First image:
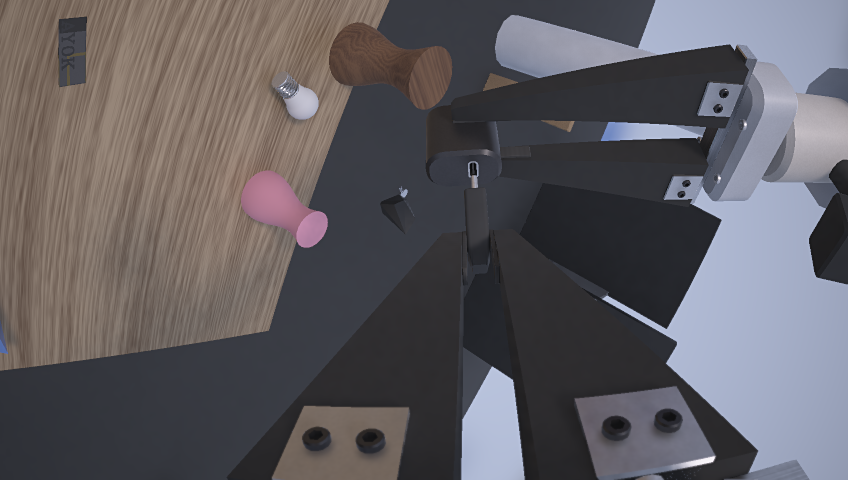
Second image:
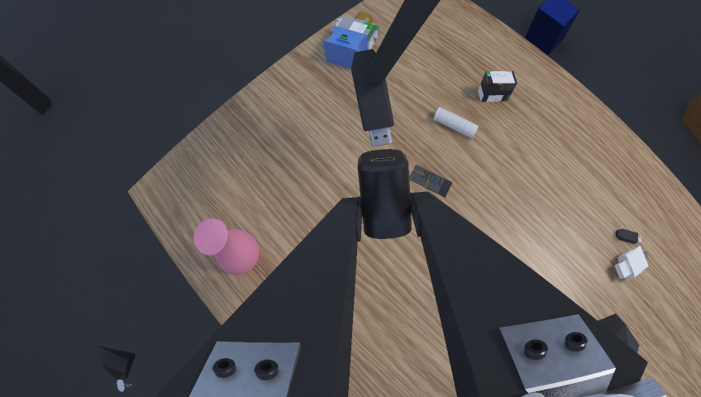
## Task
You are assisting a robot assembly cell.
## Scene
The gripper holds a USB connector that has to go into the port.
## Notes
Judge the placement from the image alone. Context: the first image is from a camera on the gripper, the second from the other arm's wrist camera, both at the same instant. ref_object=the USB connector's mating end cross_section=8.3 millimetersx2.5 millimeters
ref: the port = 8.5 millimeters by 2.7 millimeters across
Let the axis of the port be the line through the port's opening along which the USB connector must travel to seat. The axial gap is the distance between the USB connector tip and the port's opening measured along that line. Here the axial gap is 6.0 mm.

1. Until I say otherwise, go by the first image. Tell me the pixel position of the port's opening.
[473, 169]
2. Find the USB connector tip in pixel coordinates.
[474, 181]
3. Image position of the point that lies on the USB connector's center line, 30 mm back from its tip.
[478, 250]
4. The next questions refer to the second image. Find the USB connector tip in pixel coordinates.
[382, 144]
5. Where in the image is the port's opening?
[383, 159]
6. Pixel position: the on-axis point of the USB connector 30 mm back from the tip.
[367, 69]
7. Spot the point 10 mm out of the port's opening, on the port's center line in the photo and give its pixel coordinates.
[381, 134]
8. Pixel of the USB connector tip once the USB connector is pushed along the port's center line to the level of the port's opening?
[383, 159]
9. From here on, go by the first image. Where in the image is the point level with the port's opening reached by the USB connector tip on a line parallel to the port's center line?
[473, 169]
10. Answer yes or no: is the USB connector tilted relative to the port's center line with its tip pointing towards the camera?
Yes
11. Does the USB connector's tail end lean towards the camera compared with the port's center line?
No
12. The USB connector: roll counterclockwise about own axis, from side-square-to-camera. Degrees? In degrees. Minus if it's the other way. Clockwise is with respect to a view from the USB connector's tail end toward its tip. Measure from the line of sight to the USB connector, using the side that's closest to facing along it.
-0.6
